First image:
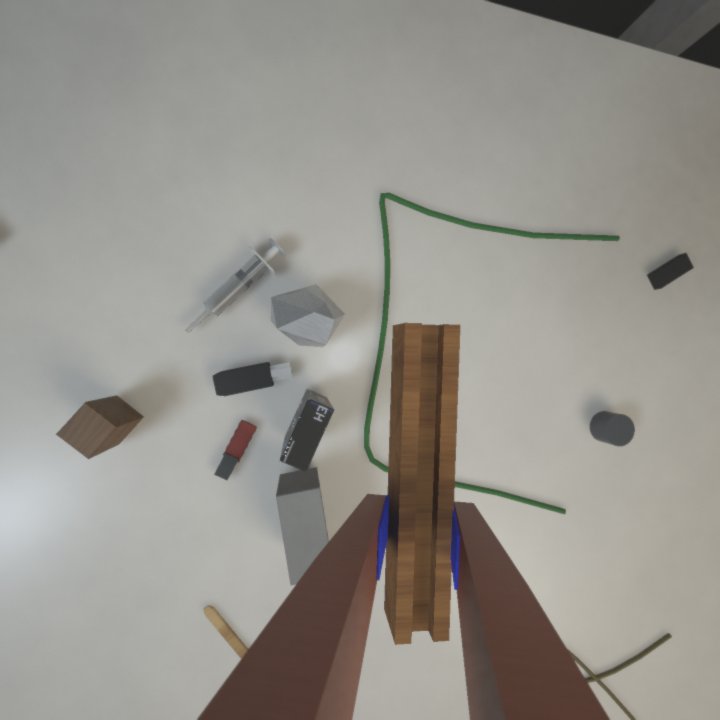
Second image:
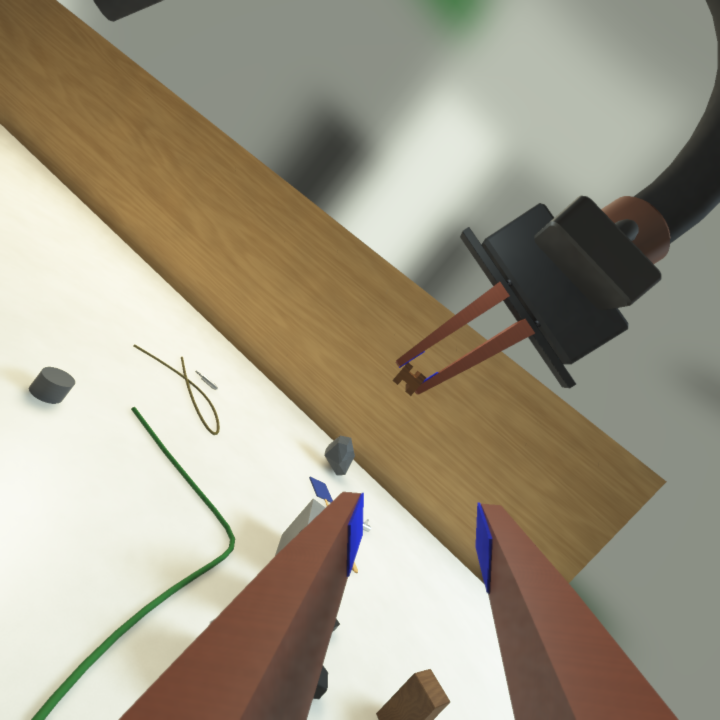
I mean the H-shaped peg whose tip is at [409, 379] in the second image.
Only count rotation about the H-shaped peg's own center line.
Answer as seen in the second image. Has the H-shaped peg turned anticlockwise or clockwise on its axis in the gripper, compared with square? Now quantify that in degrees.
anticlockwise, 17°

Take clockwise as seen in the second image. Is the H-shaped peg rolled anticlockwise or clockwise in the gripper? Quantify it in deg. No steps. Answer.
anticlockwise, 17°

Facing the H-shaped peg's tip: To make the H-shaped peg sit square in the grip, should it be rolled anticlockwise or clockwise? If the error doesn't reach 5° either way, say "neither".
clockwise

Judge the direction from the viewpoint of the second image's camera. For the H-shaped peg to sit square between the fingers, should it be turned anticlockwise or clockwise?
clockwise
